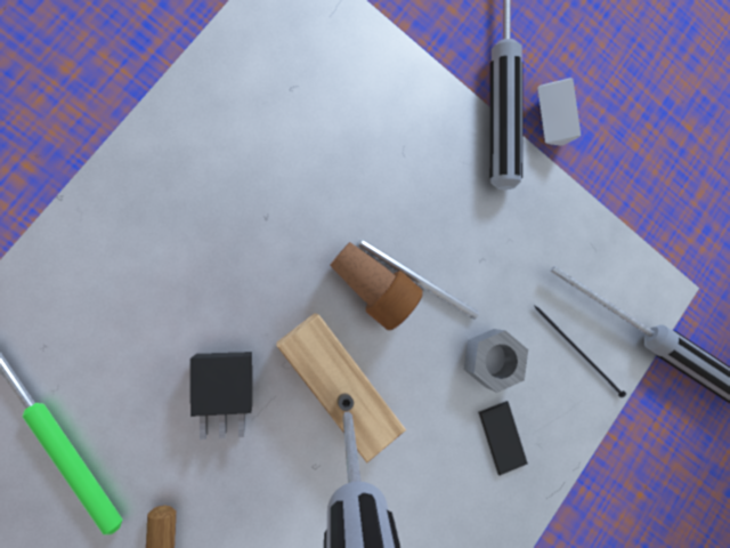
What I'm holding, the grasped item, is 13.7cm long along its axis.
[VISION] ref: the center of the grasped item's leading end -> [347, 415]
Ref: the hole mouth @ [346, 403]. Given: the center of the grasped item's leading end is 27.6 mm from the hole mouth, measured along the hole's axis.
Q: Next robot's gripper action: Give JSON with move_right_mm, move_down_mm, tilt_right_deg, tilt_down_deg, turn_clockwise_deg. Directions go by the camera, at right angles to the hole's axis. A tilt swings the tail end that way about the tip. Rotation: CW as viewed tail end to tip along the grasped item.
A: {"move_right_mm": 3.7, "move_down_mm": 1.0, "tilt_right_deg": 6, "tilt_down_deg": -6, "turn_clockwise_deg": 2}
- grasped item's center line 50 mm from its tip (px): [354, 478]
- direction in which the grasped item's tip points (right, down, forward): [-0.07, -0.07, 1.00]
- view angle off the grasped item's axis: 19°
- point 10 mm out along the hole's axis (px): [350, 408]
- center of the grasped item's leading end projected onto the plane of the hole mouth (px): [337, 401]
